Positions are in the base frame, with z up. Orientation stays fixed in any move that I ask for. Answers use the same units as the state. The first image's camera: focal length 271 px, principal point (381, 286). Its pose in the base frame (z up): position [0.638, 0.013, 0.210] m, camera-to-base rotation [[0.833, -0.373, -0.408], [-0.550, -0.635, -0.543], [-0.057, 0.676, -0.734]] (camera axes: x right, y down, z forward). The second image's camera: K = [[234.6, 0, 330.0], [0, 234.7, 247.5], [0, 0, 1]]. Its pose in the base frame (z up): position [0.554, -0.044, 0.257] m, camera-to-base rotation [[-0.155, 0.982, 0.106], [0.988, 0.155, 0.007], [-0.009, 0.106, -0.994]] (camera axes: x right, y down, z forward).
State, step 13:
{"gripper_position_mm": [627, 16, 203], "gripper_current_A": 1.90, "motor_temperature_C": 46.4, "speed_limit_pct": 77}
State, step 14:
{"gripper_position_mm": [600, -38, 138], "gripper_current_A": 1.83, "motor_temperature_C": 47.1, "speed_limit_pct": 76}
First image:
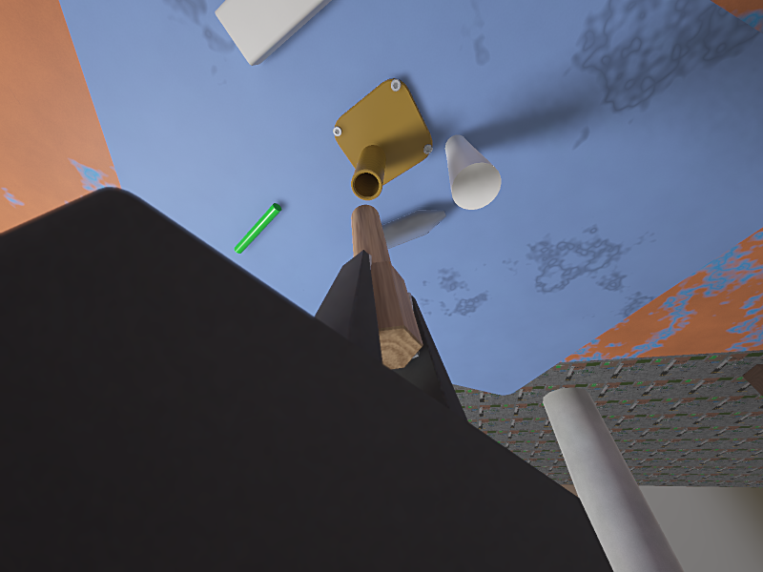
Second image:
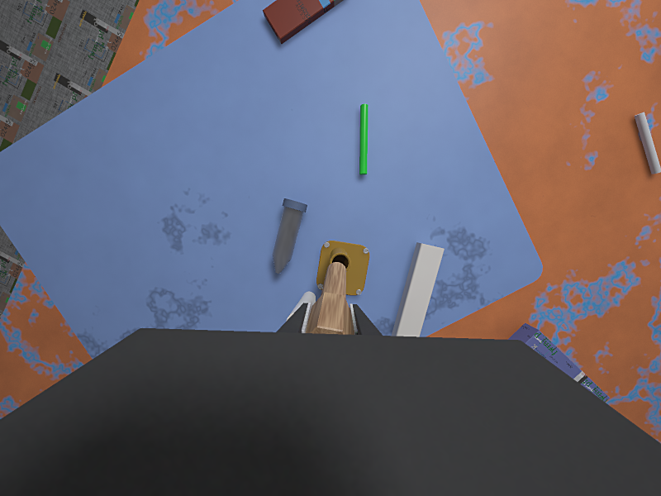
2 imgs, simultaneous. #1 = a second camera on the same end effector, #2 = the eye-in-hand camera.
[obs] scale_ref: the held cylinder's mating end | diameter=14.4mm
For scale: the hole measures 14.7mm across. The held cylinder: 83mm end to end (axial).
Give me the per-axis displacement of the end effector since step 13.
[-27, -54, -65]
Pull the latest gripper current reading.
1.83 A
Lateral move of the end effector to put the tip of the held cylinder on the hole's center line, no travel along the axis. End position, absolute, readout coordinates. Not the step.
[599, -34, 138]
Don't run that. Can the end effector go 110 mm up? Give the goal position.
[600, -38, 248]
